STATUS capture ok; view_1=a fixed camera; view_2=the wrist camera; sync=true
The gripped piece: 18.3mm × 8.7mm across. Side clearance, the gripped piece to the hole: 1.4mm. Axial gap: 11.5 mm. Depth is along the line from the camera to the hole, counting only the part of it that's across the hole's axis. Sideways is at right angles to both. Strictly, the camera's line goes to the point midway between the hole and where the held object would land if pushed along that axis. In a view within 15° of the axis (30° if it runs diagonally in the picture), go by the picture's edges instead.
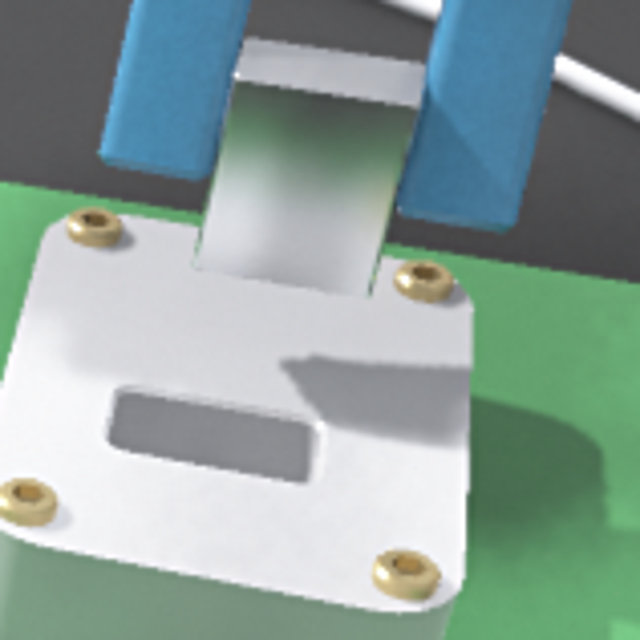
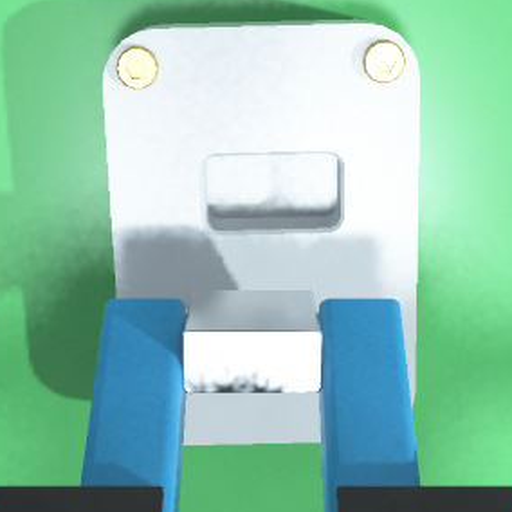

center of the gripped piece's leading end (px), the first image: [283, 264]
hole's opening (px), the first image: [215, 433]
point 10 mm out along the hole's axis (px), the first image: [234, 353]
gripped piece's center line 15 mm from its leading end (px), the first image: [313, 142]
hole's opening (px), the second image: [272, 193]
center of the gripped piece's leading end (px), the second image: [252, 318]
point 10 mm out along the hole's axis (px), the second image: [272, 205]
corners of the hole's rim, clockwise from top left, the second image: [202, 157], [340, 154], [341, 228], [205, 232]
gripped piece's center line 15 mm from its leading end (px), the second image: [252, 345]
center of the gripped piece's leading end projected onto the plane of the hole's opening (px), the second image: [253, 298]
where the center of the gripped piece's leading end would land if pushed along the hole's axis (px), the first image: [261, 354]
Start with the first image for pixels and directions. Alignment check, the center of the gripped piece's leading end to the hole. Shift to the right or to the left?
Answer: left
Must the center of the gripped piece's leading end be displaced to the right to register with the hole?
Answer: no
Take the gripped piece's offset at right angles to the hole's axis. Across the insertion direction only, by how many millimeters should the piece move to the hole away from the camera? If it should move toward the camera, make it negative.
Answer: -16.8 mm
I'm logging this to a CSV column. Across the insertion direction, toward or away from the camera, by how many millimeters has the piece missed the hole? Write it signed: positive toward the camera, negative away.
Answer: -16.8
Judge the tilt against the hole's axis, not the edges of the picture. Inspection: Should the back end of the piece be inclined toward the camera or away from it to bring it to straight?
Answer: The back end should be inclined 2° away from the camera.
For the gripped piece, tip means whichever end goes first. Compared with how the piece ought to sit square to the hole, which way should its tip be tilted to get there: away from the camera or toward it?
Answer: Toward it
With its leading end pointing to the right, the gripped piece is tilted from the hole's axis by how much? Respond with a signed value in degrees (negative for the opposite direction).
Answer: 0
